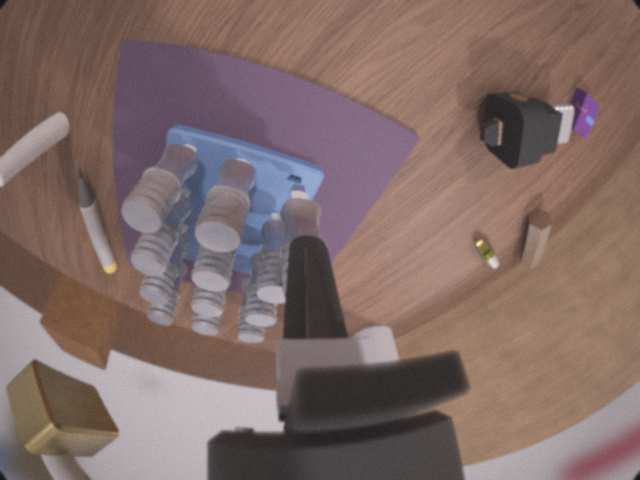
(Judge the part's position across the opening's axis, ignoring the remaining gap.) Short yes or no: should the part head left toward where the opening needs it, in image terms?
Yes

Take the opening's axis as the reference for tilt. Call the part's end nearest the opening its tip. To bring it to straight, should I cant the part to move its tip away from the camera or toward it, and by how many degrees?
Tip away from the camera, 4°
